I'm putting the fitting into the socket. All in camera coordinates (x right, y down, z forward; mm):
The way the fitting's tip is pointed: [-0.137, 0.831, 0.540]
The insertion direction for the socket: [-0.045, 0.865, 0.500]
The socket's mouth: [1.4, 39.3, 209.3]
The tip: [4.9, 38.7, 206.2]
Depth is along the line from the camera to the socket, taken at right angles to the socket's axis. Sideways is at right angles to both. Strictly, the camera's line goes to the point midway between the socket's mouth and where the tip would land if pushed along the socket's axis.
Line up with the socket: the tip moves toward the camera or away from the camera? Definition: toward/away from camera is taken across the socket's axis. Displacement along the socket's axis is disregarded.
Away
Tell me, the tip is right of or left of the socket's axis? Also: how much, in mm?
Right, 3.6 mm
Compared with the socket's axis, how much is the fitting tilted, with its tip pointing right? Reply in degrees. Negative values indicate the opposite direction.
-5
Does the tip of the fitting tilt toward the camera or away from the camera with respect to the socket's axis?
Away
